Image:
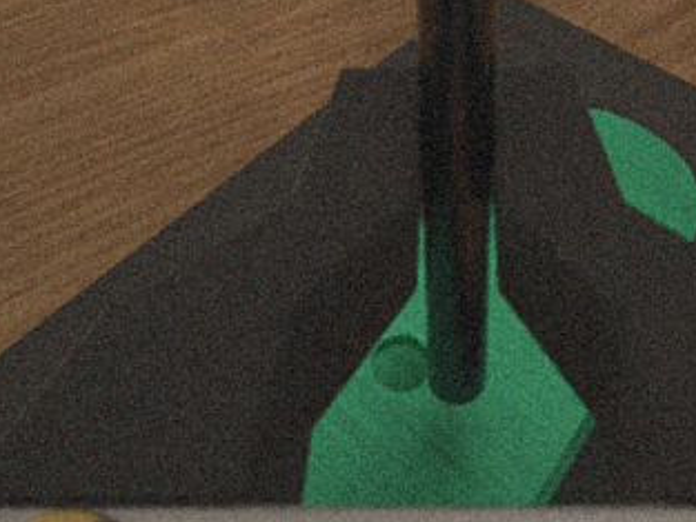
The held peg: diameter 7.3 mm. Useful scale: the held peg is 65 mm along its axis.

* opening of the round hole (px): [401, 362]
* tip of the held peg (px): [457, 377]
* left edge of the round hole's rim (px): [372, 357]
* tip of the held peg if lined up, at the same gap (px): [404, 333]
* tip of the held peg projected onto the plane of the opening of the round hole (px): [451, 406]
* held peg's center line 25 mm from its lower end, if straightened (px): [480, 257]
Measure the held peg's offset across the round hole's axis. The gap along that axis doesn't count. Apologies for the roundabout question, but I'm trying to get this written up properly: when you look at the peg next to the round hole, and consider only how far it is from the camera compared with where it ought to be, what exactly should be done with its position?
Move it farther from the camera
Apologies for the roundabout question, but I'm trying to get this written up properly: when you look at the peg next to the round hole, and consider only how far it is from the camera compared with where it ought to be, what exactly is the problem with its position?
It's too close to the camera
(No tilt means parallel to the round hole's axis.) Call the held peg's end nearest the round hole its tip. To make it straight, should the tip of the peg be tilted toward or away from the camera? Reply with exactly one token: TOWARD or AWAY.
AWAY
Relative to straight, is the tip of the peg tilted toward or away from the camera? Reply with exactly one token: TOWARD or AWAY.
TOWARD
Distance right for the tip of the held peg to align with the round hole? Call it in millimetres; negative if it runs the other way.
-7.3
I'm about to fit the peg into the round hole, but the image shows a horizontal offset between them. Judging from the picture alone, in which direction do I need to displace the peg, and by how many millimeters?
Left, 7.3 mm.
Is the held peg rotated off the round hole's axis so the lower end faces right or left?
right
